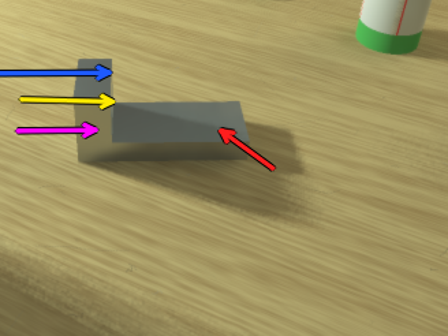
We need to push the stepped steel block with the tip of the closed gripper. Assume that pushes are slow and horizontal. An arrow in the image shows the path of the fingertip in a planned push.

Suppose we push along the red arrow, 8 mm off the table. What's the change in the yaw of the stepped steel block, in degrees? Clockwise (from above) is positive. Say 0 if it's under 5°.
-20
